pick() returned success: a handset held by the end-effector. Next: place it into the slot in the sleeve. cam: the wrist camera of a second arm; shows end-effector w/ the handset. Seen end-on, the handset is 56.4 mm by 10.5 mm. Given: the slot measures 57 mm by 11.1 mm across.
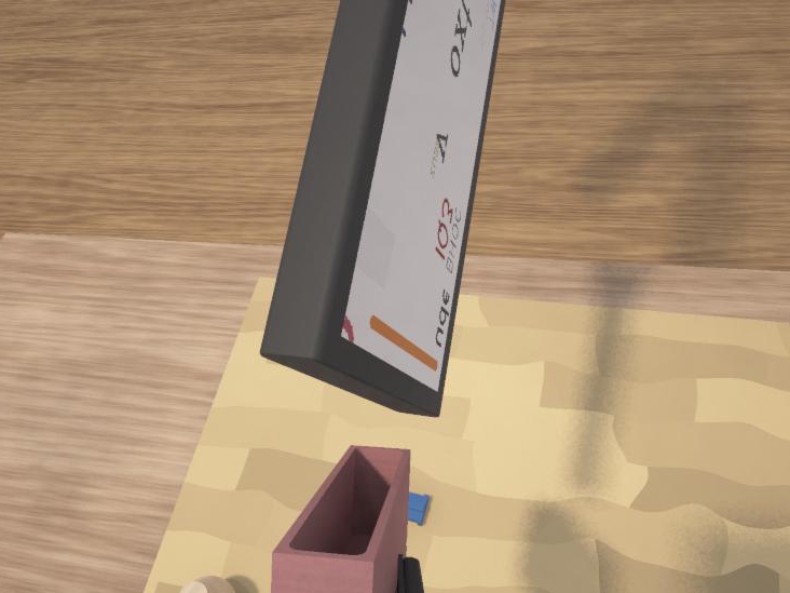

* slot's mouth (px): (359, 487)
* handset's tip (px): (366, 393)
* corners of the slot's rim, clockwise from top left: (355, 447), (403, 450), (364, 556), (285, 549)
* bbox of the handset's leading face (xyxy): [254, 354, 441, 418]
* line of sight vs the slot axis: 71.8 degrees
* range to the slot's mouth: 11.7 cm
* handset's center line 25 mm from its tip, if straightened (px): (372, 254)

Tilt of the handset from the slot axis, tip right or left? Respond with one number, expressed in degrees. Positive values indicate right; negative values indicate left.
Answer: -8.5

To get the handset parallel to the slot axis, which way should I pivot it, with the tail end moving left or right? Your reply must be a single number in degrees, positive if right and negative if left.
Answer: -8.5

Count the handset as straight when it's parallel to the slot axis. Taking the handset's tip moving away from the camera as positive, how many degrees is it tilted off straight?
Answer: -15.9°

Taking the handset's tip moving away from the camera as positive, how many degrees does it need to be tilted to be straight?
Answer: 15.9°

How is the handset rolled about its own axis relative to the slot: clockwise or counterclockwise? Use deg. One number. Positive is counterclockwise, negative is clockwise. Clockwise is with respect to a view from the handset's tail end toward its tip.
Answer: -17.5

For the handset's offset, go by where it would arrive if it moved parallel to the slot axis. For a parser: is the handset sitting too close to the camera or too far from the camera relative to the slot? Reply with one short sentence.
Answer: It is too close to the camera.

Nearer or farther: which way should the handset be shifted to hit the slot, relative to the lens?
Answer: Farther

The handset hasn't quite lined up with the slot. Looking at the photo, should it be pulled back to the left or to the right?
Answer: It should be pulled back to the left.

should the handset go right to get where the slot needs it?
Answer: no
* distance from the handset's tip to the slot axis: 1 mm
